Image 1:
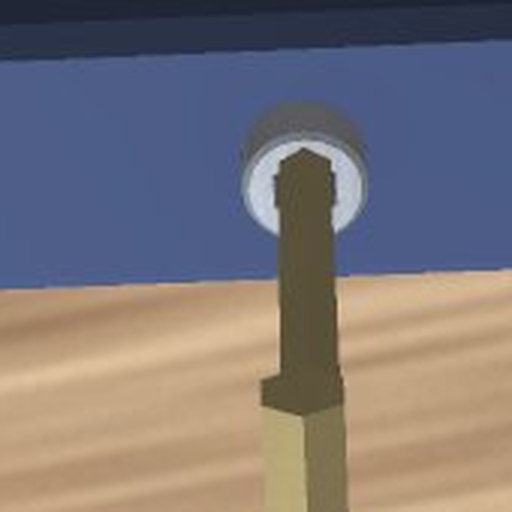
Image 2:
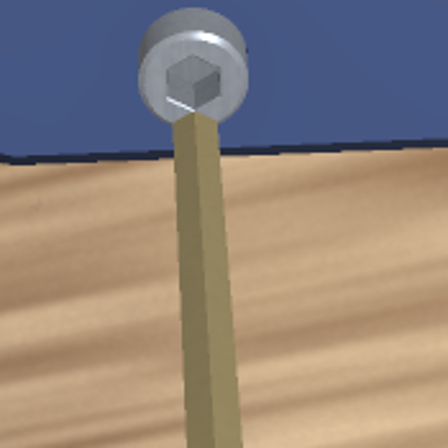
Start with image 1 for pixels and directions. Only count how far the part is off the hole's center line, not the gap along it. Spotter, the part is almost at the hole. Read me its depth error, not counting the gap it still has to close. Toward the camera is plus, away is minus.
+2.6 mm
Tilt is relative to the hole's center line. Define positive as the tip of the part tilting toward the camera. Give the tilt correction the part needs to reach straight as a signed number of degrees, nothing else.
2.2
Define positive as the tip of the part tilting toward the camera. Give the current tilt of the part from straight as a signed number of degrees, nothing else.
-2.2
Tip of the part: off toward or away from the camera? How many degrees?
Away, 2.2°
